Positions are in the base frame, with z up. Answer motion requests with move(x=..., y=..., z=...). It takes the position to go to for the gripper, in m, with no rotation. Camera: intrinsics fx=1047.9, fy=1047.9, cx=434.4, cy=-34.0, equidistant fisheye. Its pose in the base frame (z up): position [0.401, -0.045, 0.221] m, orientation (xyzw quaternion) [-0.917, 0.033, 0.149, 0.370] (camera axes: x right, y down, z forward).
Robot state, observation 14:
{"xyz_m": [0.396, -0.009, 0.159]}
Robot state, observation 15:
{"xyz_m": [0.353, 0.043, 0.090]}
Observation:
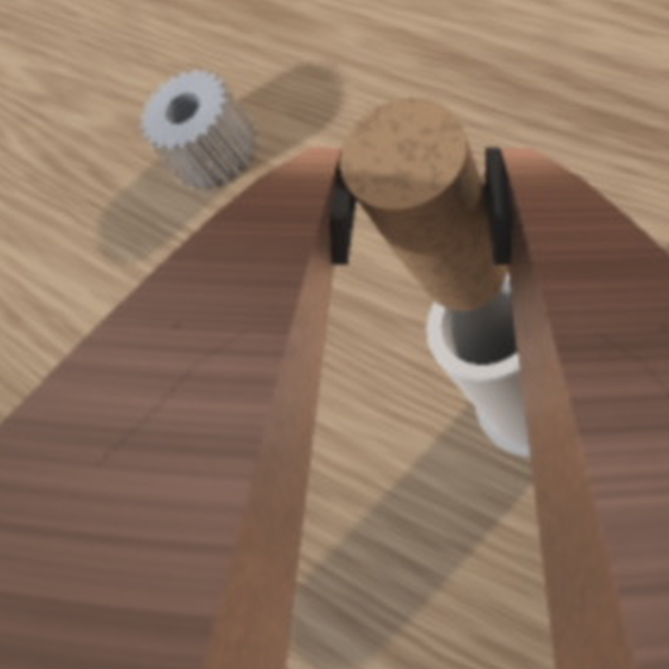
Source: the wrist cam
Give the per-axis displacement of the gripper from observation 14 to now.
[-0.043, 0.052, -0.069]
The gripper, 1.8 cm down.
move(x=0.353, y=0.043, z=0.072)
